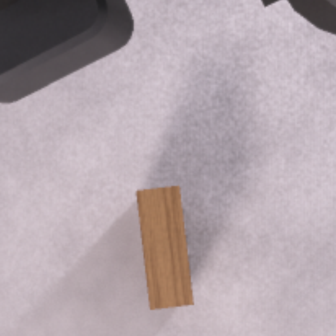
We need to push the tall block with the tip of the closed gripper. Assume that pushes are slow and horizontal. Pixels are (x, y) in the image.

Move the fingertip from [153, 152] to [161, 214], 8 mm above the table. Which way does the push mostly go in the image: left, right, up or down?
down

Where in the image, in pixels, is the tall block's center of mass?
[164, 245]

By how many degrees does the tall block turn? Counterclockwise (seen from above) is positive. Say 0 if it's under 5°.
0
